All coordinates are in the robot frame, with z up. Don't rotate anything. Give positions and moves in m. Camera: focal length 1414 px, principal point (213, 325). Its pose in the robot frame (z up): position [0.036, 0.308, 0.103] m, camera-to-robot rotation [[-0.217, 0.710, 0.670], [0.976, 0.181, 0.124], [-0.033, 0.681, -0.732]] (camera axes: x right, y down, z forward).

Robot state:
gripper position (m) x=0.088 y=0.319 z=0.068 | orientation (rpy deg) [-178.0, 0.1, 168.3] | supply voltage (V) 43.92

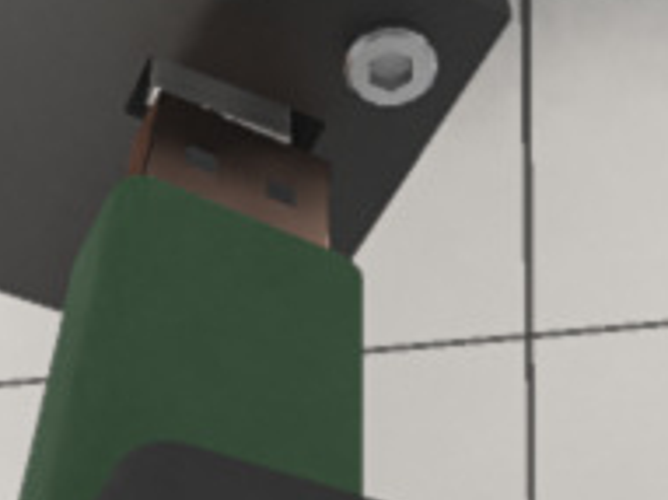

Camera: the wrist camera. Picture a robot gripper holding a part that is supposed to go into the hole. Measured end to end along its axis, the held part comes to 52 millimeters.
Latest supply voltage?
43.92 V
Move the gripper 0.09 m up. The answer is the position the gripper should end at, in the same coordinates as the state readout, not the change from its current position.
x=0.088 y=0.319 z=0.158
